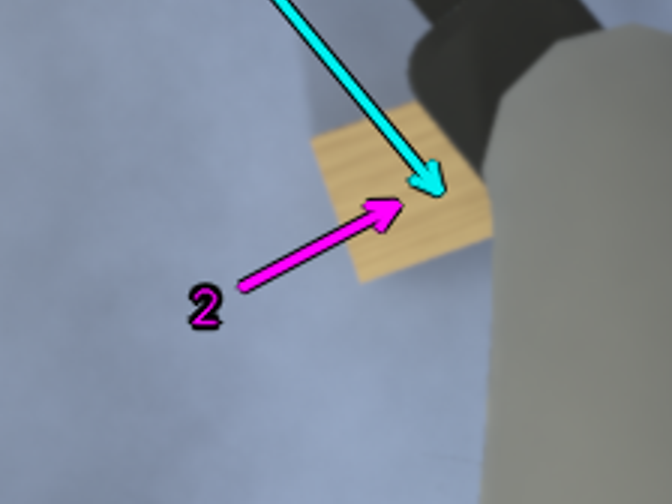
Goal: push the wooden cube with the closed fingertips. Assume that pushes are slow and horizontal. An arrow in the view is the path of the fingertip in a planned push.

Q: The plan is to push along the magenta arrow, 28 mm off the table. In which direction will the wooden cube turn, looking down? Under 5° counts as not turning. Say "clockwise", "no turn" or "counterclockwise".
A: counterclockwise
